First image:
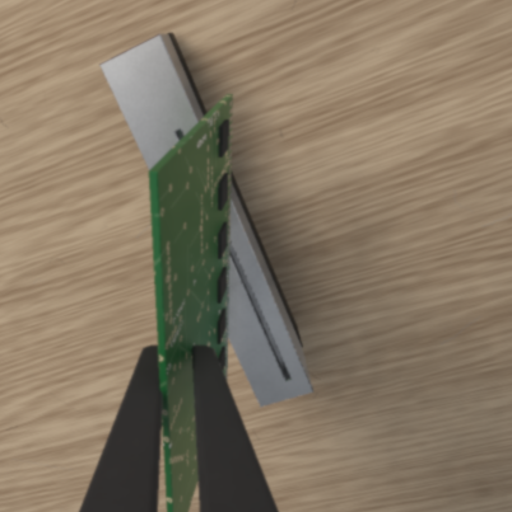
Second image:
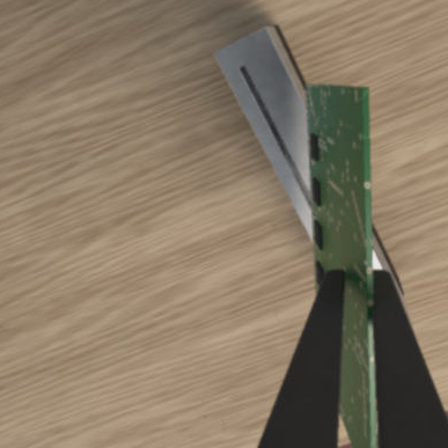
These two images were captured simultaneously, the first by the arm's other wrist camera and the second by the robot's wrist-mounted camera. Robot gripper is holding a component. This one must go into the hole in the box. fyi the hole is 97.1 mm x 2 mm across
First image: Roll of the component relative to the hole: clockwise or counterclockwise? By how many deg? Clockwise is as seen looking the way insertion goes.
23 degrees clockwise
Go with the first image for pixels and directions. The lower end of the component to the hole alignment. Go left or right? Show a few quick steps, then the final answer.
Leading end at (227, 256), hole at (237, 264)
Gap along the axis ≈ 14.0 mm
Pushed straight in, it lands at (226, 239)
Its miss has a component of 9.0 px left
Scale that way ≈ 3.07 px/mm
Offset = 9.0 / 3.07 = 2.9 mm
Answer: Right
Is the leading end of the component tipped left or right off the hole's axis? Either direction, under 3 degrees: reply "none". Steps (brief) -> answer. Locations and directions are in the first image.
Leading end at (227, 256)
50 mm back along its center line: (182, 360)
If it were straight, that would be at (231, 347)
The difference has a component of 50.0 px left
At about 4.63 px/mm, that's 50.0 / 4.63 = 10.8 mm
Its rear end leans asin(10.8 / 50) = 12° that way, so its leading end points right
Answer: Right
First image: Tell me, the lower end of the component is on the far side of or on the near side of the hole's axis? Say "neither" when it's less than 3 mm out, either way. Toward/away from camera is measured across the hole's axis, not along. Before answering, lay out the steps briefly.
The first image: leading end at (227, 256), hole at (237, 264)
The second image: leading end at (314, 225), hole at (303, 188)
Let g be the gap along the axis, d the offset away from the first image's camera, and s the offset to the right in the first image
s ≈ -2.9 mm
In the first image it looks -2.7 mm out along the axis: 0.4 g + 0.91 d + 0.02 s = -2.7
In the second image it looks 12.3 mm out along the axis: 0.33 g - 0.92 d + 0.21 s = 12.3
Solving: g = 13.9 mm, d = -9.0 mm
Answer: Near side
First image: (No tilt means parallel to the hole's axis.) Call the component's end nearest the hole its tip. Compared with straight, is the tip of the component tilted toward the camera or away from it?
The tip is tilted 4° toward the camera.
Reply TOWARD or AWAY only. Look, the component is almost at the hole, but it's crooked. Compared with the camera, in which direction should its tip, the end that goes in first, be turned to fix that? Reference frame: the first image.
AWAY
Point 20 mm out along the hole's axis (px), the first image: (239, 292)
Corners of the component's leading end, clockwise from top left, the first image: (226, 103), (232, 103), (227, 375), (222, 374)
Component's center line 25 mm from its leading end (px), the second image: (330, 251)
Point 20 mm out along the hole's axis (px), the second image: (301, 208)
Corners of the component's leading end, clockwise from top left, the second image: (305, 91), (310, 91), (322, 345), (317, 346)
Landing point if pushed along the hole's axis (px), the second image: (314, 210)
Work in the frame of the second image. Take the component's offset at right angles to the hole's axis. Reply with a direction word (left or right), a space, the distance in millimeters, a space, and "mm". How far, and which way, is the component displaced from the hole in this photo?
right 4.6 mm
